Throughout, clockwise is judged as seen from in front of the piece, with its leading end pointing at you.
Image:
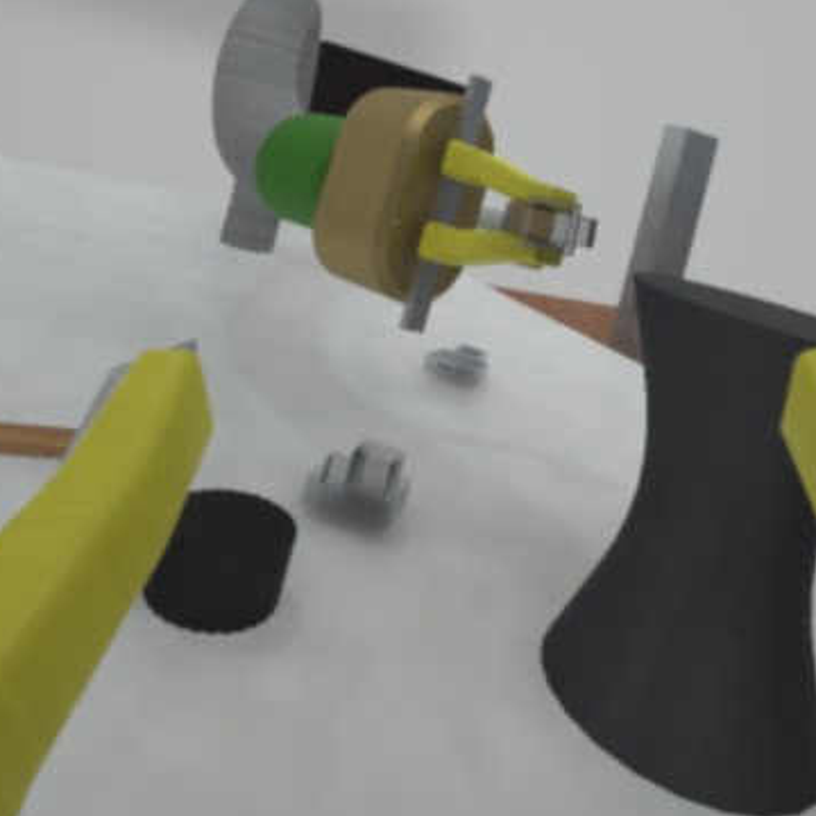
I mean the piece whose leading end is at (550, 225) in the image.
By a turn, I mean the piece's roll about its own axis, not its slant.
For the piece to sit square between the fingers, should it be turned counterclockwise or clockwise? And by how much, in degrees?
Clockwise, 4°

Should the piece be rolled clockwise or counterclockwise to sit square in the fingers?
Clockwise
